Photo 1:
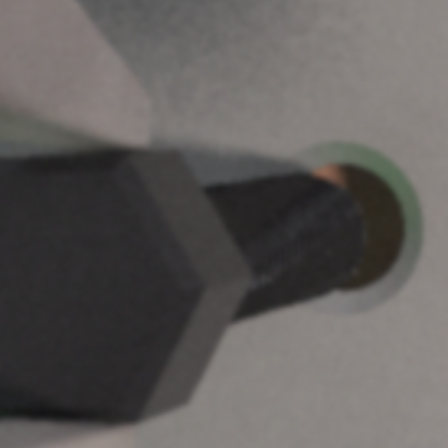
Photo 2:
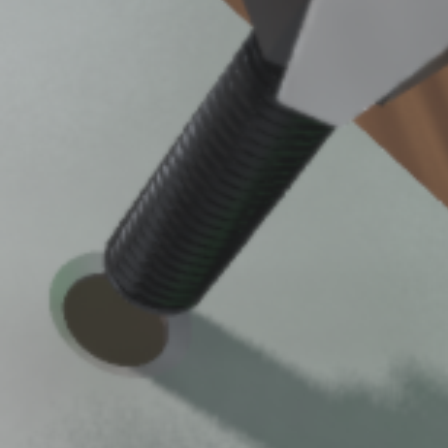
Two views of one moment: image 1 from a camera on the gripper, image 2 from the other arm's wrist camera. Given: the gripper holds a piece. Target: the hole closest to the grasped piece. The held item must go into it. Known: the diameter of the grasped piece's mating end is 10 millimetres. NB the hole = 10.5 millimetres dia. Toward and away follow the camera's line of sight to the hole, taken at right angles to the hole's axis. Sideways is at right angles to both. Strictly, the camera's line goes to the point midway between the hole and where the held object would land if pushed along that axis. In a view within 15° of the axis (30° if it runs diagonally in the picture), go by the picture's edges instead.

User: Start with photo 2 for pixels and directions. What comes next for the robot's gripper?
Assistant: It's lined up and straight, so slide it straight in.
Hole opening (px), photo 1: [338, 228]
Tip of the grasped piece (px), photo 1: [306, 235]
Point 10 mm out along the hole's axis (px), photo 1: [303, 236]
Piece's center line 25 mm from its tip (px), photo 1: [203, 258]
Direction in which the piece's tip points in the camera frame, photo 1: [0.33, -0.02, 0.94]
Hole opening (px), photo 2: [120, 313]
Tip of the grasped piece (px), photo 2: [152, 272]
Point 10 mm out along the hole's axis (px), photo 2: [156, 263]
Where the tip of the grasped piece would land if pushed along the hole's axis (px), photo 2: [122, 314]
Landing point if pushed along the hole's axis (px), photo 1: [336, 228]
